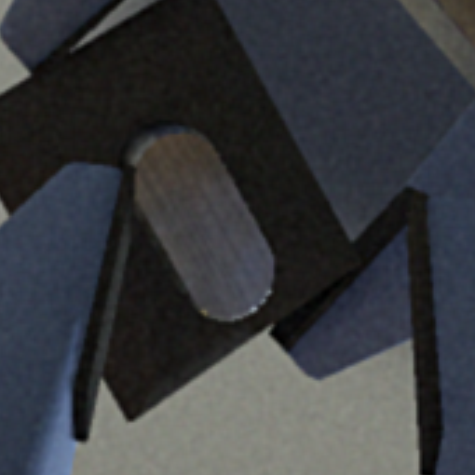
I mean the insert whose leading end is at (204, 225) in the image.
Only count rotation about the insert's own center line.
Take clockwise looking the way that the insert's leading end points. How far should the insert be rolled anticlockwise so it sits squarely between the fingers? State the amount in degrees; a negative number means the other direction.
-12
